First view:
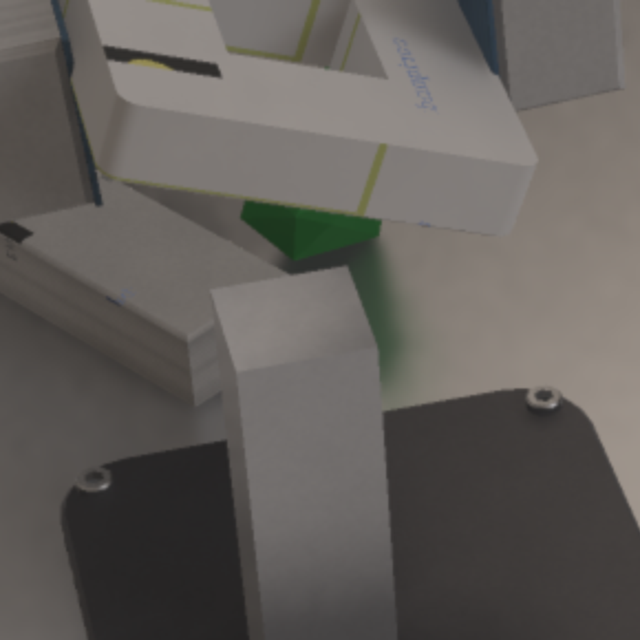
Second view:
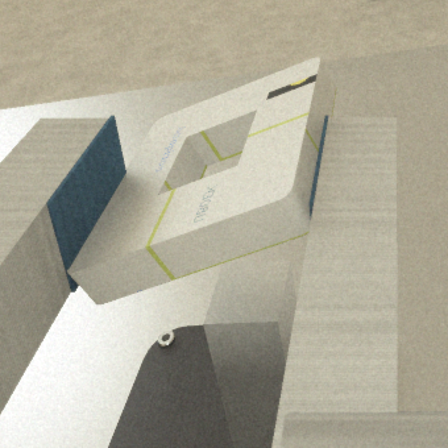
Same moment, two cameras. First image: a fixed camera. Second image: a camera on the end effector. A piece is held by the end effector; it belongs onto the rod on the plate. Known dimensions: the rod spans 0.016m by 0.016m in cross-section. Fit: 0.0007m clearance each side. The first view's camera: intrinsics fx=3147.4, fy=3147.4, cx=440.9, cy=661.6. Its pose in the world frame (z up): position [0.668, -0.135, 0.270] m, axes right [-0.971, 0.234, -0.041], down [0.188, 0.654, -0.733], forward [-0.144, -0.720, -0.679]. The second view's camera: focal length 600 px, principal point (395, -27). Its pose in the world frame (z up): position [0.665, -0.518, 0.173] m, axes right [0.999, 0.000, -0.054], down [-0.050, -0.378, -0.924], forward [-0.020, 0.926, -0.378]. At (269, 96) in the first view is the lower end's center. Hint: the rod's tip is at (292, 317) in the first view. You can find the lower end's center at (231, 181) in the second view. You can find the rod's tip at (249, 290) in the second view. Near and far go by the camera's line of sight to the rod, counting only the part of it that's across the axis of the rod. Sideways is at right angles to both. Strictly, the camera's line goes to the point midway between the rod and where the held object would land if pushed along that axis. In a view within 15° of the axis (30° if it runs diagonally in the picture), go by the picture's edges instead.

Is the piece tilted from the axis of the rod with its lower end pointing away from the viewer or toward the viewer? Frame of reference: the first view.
Toward
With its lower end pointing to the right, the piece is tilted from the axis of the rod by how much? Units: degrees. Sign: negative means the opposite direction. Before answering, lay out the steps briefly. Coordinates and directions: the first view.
Lower end at (269, 96)
10 mm back along its center line: (295, 14)
If it were straight, that would be at (261, 14)
The difference has a component of 33.4 px to the right
At about 9.62 px/mm, that's 33.4 / 9.62 = 3.5 mm
Its upper end leans asin(3.5 / 10) = 20° that way, so its lower end points to the left
=> -20
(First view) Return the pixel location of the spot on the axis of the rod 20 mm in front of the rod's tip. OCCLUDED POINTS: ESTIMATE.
(279, 169)
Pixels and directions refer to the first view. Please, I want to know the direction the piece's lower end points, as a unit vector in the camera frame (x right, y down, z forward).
[-0.30, 0.76, 0.58]
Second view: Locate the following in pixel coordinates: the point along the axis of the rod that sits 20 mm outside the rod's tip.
(235, 222)
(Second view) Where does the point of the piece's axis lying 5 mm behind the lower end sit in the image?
(219, 163)
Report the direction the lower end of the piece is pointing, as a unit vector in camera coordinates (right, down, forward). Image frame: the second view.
[0.40, 0.84, 0.36]
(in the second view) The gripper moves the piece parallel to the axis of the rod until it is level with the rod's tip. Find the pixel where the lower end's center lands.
(252, 286)
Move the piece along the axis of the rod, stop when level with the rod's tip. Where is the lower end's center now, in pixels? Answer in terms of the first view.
(289, 324)
